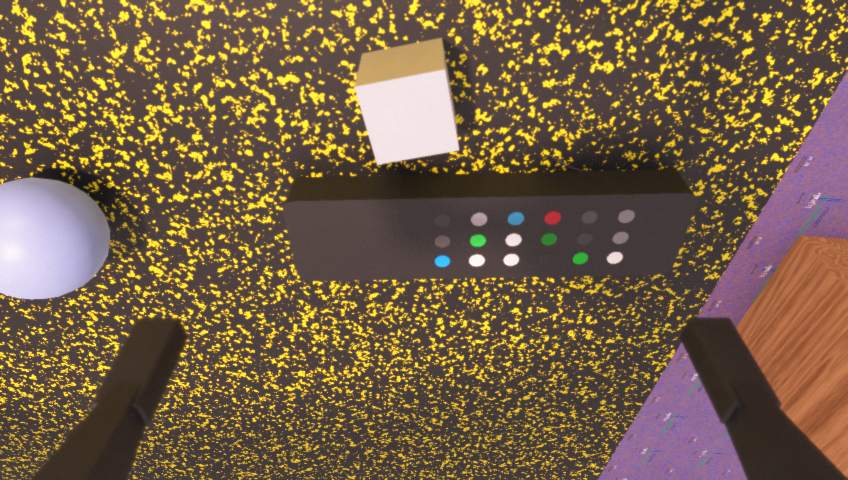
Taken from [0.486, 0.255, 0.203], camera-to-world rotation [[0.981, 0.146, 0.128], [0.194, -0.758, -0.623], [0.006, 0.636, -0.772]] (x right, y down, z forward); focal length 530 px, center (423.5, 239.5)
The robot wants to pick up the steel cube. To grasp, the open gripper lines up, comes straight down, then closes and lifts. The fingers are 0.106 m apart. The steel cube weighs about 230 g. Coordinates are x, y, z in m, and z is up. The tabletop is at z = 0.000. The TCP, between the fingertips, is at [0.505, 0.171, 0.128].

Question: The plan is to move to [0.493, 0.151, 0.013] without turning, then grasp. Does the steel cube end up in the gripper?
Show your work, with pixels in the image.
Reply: Open fingertips: [257, 136] and [521, 137]
Their height above the table: 0.013 m
Way in: clear.
The fingers overlap it by 0.019 m from their tips.
They only catch its edge, so the first finger pushes it aside.
Answer: No.

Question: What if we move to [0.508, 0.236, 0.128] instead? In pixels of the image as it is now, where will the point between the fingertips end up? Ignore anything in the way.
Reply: [553, 16]

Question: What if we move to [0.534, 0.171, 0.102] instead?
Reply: [542, 265]
